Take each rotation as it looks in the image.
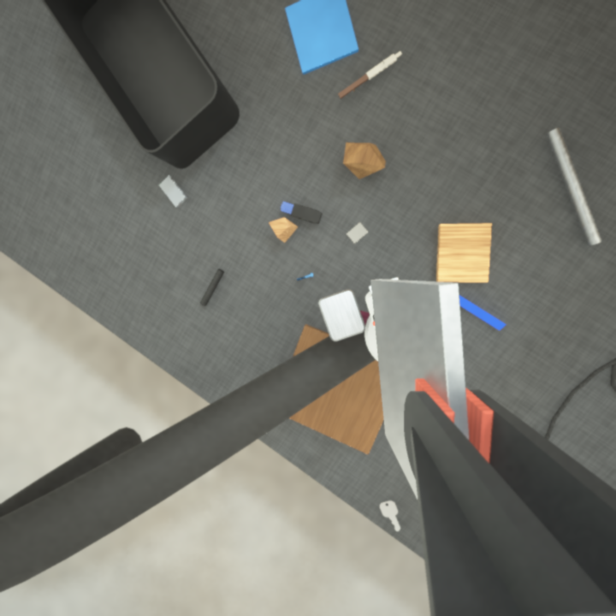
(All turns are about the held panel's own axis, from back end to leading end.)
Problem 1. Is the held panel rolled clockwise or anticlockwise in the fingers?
anticlockwise
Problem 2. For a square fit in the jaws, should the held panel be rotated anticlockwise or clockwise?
clockwise
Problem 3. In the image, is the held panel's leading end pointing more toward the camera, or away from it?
away
